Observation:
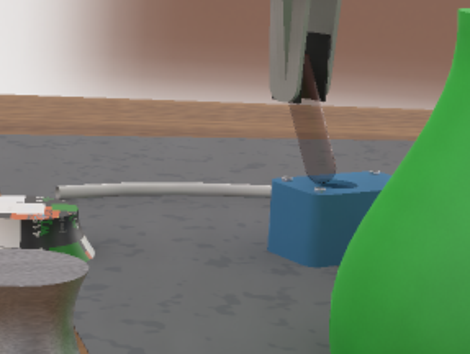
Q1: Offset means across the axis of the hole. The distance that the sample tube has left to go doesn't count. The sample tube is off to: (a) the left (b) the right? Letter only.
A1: a
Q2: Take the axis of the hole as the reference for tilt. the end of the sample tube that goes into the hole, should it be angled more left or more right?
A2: left
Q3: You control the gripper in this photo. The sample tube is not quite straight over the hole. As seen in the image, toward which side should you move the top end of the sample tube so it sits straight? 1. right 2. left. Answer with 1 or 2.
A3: 1
